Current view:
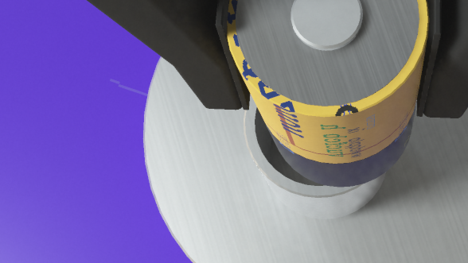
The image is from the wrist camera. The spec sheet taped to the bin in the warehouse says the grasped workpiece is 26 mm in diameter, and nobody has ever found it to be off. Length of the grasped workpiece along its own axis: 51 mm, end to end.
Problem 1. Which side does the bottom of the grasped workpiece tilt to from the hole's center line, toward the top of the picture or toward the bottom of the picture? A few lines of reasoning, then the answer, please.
Bottom at (341, 117)
50 mm back along its center line: (327, 17)
If it were straight, that would be at (337, 28)
The difference has a component of 11.5 px toward the top of the picture
At about 7.5 px/mm, that's 11.5 / 7.5 = 1.5 mm
Its top leans asin(1.5 / 50) = 2° that way, so its bottom points toward the bottom of the picture
Answer: Down
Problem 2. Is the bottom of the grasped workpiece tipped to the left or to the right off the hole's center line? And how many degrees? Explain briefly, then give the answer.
Bottom at (341, 117)
50 mm back along its center line: (327, 17)
If it were straight, that would be at (337, 28)
The difference has a component of 10.5 px to the left
At about 7.88 px/mm, that's 10.5 / 7.88 = 1.3 mm
Its top leans asin(1.3 / 50) = 1° that way, so its bottom points to the right
Answer: 1° right
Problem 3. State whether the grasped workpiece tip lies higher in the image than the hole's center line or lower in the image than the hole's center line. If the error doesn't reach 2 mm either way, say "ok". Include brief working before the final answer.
Bottom at (341, 117), hole at (319, 121)
Gap along the axis ≈ 21.9 mm
Pushed straight in, it lands at (343, 141)
Its miss has a component of 19.5 px toward the bottom of the picture
Scale that way ≈ 4.68 px/mm
Offset = 19.5 / 4.68 = 4.2 mm
Answer: Lower
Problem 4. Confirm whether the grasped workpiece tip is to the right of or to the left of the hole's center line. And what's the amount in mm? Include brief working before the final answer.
Bottom at (341, 117), hole at (319, 121)
Gap along the axis ≈ 21.9 mm
Pushed straight in, it lands at (343, 141)
Its miss has a component of 23.6 px to the right
Scale that way ≈ 4.8 px/mm
Offset = 23.6 / 4.8 = 4.9 mm
Answer: 4.9 mm right
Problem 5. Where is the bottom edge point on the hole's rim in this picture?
(319, 185)
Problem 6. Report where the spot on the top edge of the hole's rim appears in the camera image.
(320, 59)
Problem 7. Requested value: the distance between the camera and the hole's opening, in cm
18.1 cm
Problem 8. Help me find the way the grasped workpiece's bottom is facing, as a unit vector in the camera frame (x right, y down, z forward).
[0.01, 0.22, 0.97]
